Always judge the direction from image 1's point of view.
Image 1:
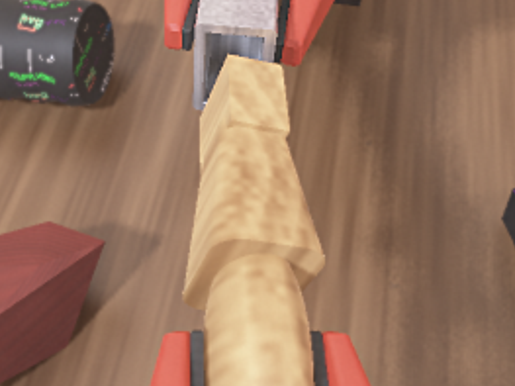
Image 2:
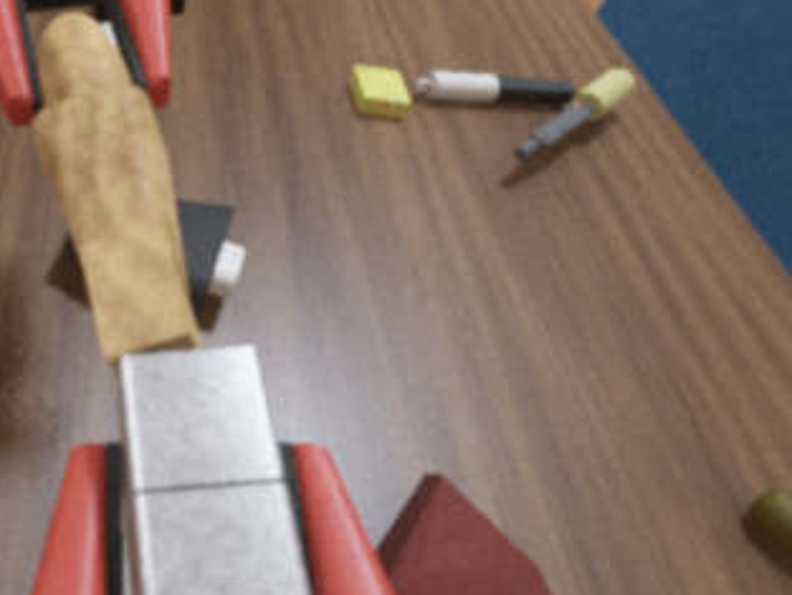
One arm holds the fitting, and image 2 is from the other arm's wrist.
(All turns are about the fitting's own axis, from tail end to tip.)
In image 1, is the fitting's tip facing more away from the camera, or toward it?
Away
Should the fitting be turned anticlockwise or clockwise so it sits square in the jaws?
Anticlockwise
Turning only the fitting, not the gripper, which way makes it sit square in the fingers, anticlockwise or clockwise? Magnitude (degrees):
Anticlockwise, 15°
